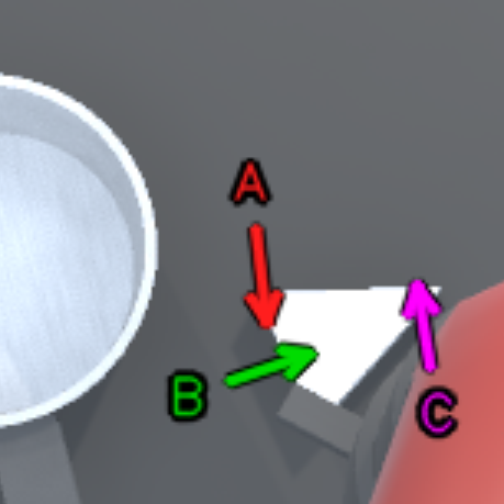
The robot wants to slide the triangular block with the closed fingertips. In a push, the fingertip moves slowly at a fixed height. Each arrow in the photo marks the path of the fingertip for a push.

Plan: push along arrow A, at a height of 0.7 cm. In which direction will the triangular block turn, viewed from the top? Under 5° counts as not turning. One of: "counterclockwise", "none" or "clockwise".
counterclockwise
